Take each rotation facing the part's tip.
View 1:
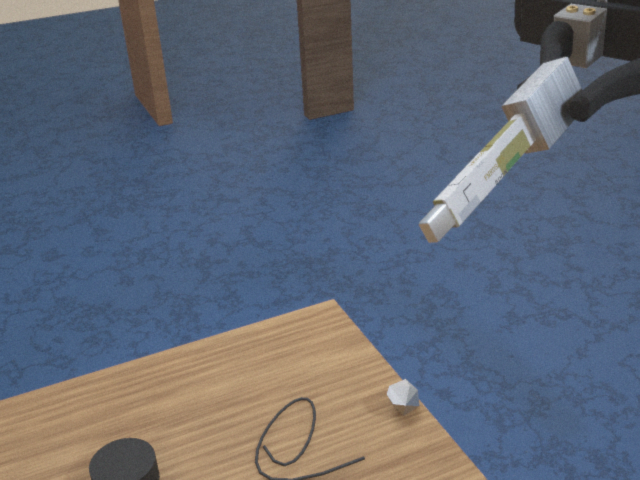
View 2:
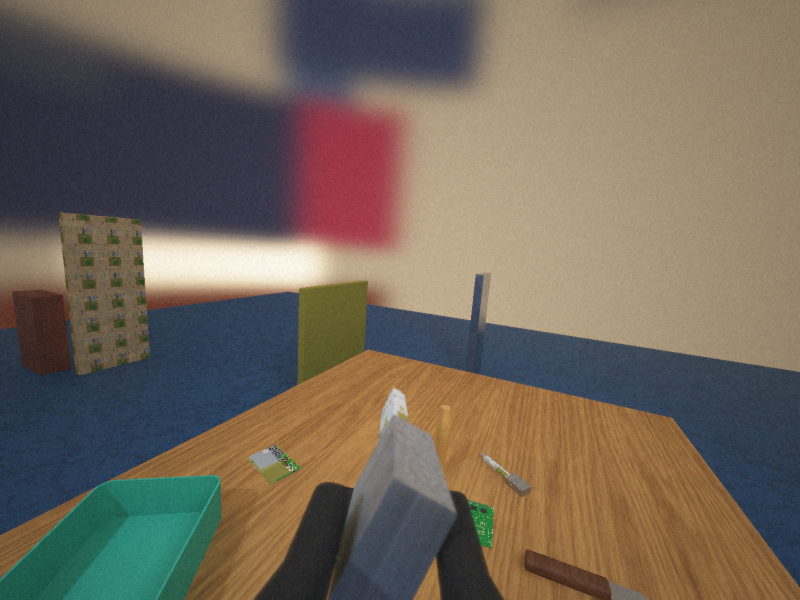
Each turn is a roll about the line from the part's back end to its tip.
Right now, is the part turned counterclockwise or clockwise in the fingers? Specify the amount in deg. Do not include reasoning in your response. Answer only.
25 deg counterclockwise
